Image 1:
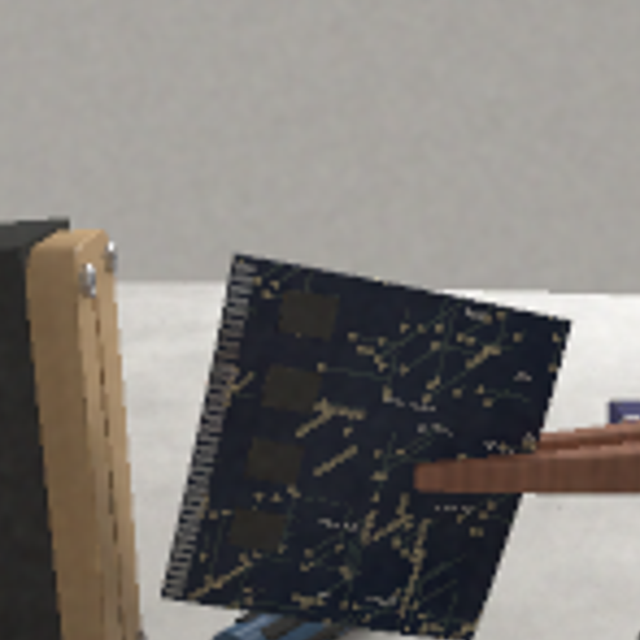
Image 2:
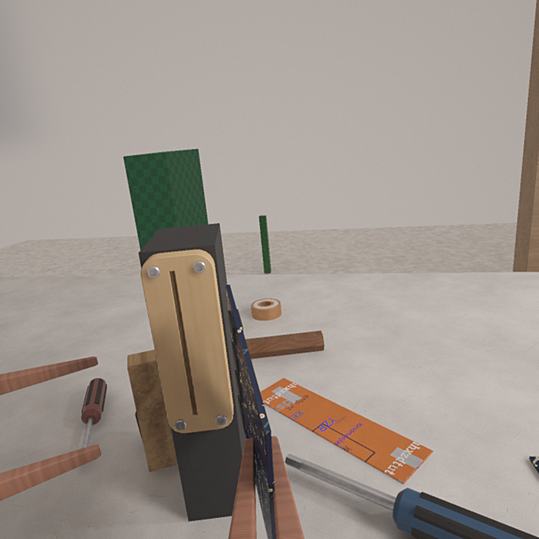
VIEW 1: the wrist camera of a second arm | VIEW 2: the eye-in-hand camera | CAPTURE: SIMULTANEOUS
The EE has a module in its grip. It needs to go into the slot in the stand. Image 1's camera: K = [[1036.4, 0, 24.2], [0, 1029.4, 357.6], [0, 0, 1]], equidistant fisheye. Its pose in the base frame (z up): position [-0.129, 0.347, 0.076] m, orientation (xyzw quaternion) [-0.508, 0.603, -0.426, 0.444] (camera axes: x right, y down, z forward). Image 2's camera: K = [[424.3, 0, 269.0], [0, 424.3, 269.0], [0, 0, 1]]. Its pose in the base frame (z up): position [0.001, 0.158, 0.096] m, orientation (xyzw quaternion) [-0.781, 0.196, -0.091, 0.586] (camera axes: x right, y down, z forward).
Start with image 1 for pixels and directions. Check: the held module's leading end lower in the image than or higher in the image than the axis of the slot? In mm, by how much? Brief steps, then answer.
Leading end at (196, 434), slot at (111, 481)
Gap along the axis ≈ 11.7 mm
Pushed straight in, it lands at (133, 435)
Its miss has a component of 45.1 px toward the top of the picture
Scale that way ≈ 5.72 px/mm
Offset = 45.1 / 5.72 = 7.9 mm
So: Higher, 7.9 mm
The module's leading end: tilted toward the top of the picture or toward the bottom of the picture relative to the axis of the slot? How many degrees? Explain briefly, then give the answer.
Leading end at (196, 434)
30 mm back along its center line: (354, 462)
If it were straight, that would be at (362, 431)
The difference has a component of 30.5 px toward the bottom of the picture
At about 5.5 px/mm, that's 30.5 / 5.5 = 5.5 mm
Its rear end leans asin(5.5 / 30) = 11° that way, so its leading end points toward the top of the picture
So: Up, 11°
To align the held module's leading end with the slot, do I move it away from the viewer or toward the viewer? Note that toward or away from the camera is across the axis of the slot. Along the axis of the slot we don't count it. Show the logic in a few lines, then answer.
Image 1: leading end at (196, 434), slot at (111, 481)
Image 2: leading end at (235, 354), slot at (184, 347)
Let g be the gap along the axis, d the offset away from image 1's camera, and s the offset downward in image 1
s ≈ -7.9 mm
In image 1 it looks 15.6 mm out along the axis: 0.98 g + 0.2 d = 15.6
In image 2 it looks 20.4 mm across the axis (right is positive): 1.0 d + 0.01 s = 20.4
Solving: g = 11.7 mm, d = 20.5 mm
So: Toward
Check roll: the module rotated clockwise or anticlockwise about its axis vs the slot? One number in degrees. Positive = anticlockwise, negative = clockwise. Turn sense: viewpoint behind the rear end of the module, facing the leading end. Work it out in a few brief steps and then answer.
Across its leading end, its midline runs from (161, 590) to (232, 260)
Matched to the slot, that would run from (161, 589) to (232, 260)
So it's rolled about 0°
So: 0
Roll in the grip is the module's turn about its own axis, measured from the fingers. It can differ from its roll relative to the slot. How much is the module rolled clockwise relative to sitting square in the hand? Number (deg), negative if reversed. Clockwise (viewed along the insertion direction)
+1
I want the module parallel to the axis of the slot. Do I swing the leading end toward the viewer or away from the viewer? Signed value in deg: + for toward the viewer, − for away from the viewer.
-13
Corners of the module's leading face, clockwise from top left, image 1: (232, 259), (232, 261), (161, 592), (161, 588)
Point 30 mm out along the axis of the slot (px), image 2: (174, 386)
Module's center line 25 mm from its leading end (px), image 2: (246, 401)
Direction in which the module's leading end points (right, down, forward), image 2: [-0.23, -0.50, 0.83]
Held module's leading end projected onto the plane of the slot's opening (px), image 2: (235, 341)
